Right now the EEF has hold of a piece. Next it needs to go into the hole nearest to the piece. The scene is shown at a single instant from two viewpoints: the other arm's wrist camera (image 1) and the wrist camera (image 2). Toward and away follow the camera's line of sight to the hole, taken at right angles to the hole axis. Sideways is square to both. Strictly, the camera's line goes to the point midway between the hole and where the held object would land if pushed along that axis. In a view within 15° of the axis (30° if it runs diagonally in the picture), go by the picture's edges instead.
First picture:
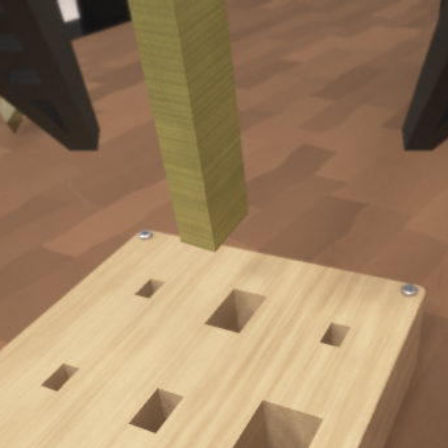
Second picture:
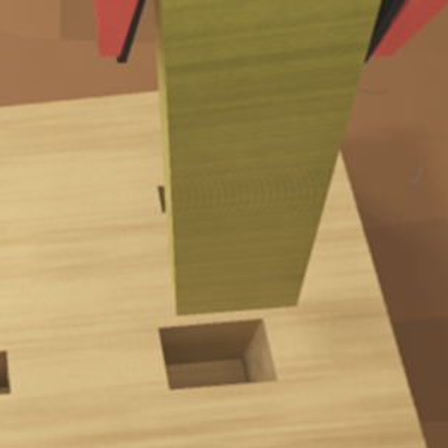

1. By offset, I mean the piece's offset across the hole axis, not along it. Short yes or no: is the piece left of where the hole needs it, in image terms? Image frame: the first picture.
Yes
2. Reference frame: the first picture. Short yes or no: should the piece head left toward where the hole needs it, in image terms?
No
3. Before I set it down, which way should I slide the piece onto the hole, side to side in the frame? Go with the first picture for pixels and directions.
Right
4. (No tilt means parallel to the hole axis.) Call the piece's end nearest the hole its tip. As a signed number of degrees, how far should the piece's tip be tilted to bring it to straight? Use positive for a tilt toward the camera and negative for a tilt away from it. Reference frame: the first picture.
+8°
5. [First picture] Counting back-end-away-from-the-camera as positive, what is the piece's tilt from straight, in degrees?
-8 degrees
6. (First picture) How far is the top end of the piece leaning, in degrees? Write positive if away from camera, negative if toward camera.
-8°
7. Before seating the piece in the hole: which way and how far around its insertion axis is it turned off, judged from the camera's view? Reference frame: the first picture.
clockwise 3°
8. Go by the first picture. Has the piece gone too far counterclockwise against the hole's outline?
No
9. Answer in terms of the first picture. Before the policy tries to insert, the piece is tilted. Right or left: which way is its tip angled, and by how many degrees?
Right, 2 degrees
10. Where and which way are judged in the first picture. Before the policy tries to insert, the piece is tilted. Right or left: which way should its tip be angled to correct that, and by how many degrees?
Left, 2 degrees
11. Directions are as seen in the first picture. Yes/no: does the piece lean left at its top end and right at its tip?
yes
